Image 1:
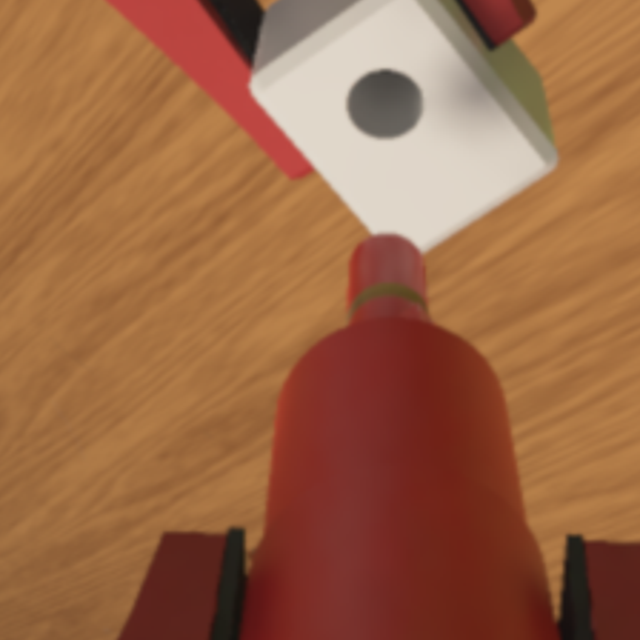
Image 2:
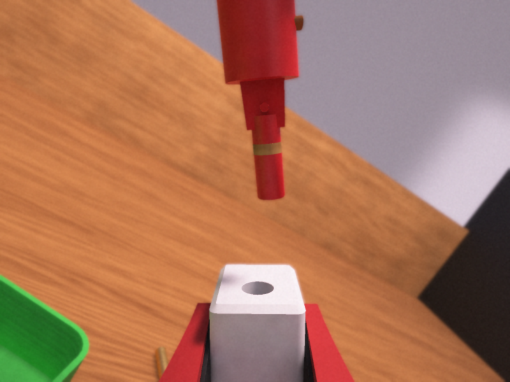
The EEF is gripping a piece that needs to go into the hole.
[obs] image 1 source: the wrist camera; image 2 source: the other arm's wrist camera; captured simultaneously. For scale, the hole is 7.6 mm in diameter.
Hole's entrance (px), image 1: [385, 104]
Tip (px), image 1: [386, 266]
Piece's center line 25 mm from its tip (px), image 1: [391, 409]
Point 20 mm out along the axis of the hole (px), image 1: [383, 203]
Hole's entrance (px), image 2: [257, 287]
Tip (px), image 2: [271, 196]
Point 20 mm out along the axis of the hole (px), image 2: [258, 204]
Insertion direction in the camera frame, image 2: [0.00, 0.99, 0.15]
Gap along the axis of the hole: 21.0 mm
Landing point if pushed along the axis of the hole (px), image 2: [270, 279]
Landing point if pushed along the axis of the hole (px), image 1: [388, 155]
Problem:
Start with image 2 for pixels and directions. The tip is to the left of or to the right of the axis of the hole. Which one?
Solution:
Right
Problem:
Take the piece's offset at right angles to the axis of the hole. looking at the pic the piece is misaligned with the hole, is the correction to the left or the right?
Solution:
to the left
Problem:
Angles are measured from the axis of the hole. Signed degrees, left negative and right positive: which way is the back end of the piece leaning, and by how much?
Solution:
-5°
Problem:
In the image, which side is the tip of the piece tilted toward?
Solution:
Right
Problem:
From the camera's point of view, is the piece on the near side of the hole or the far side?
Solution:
The far side.
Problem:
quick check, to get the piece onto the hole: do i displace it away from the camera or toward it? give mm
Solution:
toward the camera, 4.7 mm
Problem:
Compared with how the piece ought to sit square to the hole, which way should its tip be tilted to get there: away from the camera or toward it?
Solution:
Toward it
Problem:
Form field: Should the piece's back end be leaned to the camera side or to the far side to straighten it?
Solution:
The back end should be leaned 5° to the far side.
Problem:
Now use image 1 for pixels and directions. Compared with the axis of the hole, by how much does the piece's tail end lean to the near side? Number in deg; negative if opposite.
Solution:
7
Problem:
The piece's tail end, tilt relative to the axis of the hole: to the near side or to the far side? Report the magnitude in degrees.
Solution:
7 degrees to the near side
